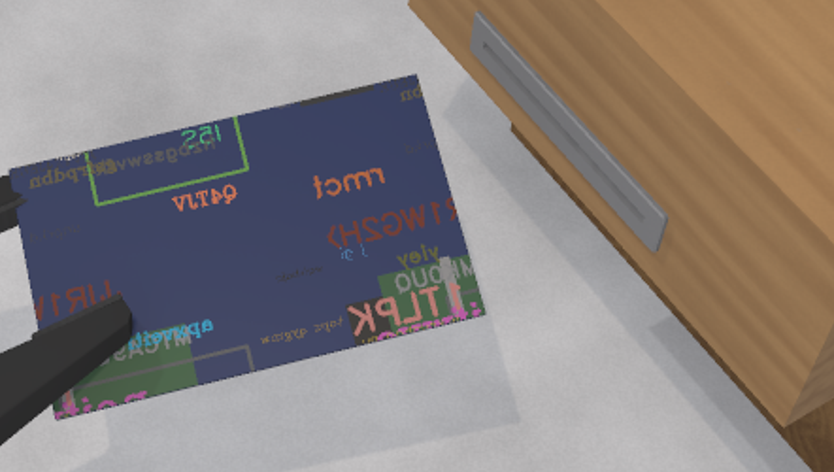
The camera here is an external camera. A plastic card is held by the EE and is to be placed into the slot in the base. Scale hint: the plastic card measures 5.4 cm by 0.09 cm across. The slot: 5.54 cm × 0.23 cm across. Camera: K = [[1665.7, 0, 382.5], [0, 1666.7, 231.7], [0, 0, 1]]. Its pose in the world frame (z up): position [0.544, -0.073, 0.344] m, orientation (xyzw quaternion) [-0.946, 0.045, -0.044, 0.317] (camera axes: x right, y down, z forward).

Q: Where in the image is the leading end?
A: x=450, y=191

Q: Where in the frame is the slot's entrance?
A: x=560, y=129

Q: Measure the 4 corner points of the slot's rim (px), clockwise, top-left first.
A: x=484, y=41, x=644, y=216, x=642, y=223, x=483, y=48

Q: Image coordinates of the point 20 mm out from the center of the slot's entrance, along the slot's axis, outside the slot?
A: x=481, y=167

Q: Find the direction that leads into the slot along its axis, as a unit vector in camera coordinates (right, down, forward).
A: [0.84, -0.41, 0.37]

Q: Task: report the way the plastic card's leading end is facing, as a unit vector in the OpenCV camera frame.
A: [0.97, -0.23, 0.08]

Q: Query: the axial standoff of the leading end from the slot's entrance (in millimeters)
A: 27

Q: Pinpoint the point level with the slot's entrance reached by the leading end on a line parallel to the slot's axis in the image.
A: x=558, y=138

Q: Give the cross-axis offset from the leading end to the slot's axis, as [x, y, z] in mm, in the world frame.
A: [0.0, 0.0, 3.1]

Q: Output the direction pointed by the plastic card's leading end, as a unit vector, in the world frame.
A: [0.98, 0.12, 0.13]

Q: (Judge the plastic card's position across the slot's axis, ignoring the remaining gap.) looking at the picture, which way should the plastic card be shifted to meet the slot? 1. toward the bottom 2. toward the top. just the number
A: 2

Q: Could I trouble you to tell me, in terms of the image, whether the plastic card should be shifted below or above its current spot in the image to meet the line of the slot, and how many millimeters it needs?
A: Above, 2 mm

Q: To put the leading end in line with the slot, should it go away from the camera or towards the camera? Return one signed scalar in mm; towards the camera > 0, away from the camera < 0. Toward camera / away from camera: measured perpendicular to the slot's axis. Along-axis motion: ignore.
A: 3

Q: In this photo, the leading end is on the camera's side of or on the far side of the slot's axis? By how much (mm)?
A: 3 mm to the far side

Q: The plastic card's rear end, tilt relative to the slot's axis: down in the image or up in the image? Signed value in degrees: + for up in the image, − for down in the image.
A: 12

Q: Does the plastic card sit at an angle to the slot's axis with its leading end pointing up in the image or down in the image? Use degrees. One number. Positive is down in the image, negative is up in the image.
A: 12

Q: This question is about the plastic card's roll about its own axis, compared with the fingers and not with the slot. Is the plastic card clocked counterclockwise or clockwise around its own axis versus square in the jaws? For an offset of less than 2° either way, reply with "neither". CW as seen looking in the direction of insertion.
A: clockwise

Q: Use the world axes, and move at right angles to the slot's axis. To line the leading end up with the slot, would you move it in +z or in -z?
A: +z

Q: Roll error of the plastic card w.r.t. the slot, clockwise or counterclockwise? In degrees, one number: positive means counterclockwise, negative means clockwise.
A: -14

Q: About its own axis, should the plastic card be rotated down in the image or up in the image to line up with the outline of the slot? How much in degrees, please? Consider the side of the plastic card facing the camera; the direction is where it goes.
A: 14° up

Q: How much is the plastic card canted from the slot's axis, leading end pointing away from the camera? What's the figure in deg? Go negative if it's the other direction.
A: -17

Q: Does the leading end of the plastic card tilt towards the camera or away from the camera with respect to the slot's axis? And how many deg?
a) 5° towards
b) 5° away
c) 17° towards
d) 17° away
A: c
